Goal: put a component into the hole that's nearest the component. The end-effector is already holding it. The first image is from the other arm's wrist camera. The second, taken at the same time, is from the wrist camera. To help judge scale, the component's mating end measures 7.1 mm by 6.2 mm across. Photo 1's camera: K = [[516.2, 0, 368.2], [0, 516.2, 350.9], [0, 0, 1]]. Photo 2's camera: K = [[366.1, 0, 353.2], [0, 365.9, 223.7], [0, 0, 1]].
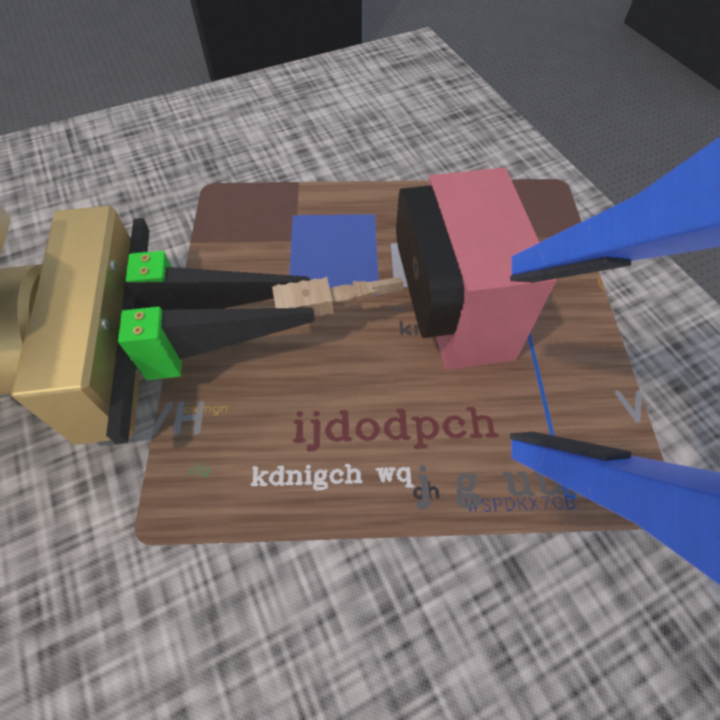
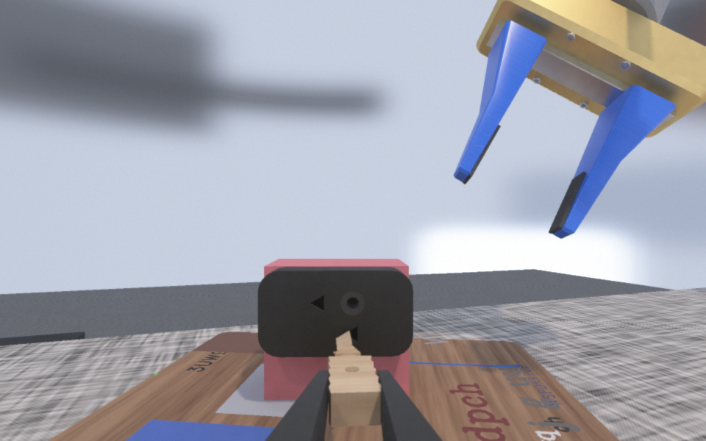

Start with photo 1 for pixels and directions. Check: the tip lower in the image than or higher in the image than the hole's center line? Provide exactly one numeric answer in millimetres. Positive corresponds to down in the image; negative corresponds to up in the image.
-3

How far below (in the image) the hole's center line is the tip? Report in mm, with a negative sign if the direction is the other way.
-3

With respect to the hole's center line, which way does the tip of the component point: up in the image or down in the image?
up

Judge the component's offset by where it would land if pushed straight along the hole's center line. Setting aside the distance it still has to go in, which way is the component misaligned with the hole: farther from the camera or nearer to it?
Farther

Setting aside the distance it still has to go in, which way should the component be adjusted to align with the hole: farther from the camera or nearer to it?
Nearer

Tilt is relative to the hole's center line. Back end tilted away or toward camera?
toward

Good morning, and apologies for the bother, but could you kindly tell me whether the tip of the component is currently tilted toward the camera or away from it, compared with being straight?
Away
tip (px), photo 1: (402, 283)
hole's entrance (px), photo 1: (413, 287)
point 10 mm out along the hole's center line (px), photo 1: (393, 289)
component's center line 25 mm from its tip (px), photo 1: (354, 291)
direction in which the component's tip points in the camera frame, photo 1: [0.98, -0.18, 0.12]
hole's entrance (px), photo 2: (352, 334)
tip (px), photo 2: (344, 338)
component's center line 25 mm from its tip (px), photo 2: (348, 357)
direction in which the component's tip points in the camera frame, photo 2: [-0.07, 0.00, 1.00]
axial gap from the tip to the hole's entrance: 5 mm
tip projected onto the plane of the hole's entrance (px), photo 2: (345, 334)
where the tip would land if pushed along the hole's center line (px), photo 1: (411, 281)

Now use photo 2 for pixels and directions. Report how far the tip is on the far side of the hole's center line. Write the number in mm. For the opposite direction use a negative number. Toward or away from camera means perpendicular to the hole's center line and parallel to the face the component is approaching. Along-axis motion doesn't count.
0

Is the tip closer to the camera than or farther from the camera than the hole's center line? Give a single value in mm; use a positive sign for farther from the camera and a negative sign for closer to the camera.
0
